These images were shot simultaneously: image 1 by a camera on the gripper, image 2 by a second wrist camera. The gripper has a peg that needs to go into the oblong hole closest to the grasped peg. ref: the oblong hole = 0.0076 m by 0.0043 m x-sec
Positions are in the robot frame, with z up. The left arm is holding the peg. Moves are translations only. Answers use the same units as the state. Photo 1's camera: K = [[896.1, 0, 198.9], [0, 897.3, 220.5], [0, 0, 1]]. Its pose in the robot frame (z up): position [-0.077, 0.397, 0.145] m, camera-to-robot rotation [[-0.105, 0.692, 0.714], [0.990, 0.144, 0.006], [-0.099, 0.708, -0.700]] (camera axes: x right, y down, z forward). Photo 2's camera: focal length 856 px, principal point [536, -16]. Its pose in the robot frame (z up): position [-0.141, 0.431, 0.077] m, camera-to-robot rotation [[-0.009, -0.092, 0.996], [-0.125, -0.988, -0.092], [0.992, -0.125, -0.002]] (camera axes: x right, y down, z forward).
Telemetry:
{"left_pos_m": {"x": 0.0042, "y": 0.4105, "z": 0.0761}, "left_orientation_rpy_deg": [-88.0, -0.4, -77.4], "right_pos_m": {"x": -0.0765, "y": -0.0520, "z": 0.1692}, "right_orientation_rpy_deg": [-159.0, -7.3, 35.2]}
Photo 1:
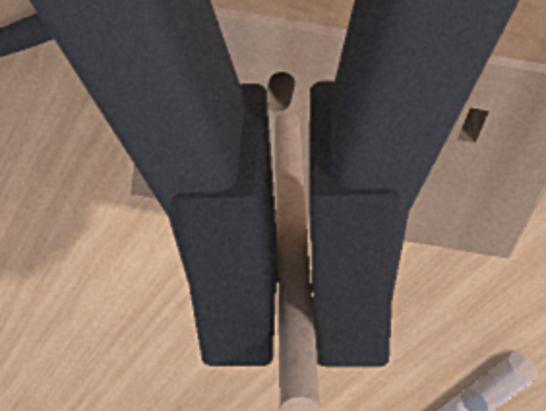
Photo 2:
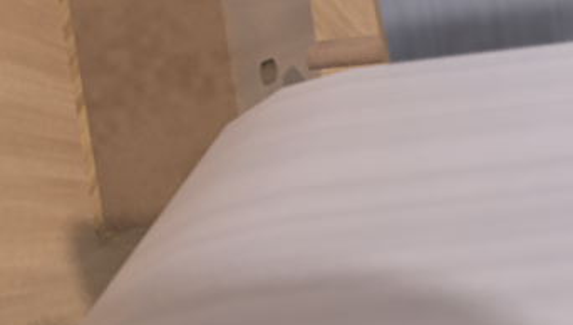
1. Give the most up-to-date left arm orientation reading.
[-88.0, -0.4, -77.4]
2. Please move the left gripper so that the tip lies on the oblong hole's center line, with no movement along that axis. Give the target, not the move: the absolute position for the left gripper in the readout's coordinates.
{"x": 0.0022, "y": 0.4088, "z": 0.0759}
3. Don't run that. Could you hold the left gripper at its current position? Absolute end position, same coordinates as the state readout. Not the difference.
{"x": 0.0042, "y": 0.4105, "z": 0.0761}
